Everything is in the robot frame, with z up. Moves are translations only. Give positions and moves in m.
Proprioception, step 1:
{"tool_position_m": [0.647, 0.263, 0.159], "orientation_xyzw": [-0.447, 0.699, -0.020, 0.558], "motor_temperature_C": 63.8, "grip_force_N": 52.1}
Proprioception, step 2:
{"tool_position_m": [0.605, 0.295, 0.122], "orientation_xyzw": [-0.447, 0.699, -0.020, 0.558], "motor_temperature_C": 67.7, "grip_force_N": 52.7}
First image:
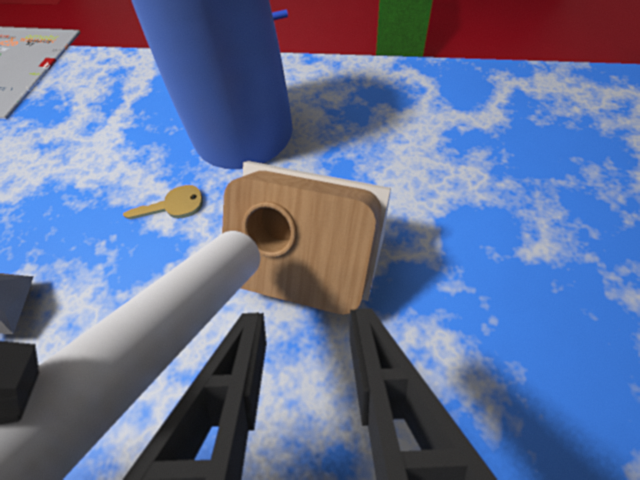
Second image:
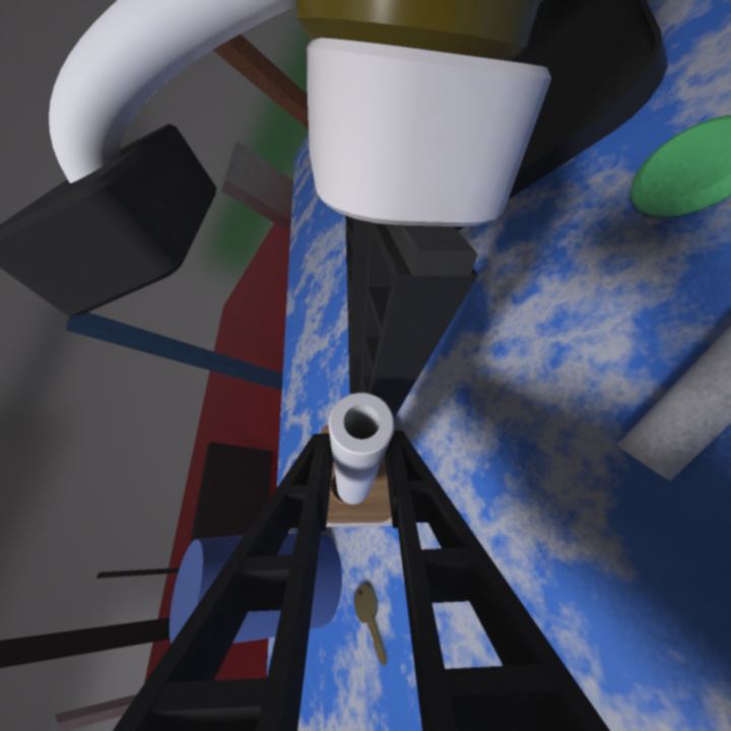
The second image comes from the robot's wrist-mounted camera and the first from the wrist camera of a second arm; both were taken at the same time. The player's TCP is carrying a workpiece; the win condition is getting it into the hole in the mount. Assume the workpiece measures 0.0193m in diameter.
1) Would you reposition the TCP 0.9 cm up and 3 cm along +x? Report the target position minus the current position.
[0.030, 0.000, 0.009]
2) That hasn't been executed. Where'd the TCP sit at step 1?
[0.647, 0.263, 0.159]
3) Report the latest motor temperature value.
67.7 C
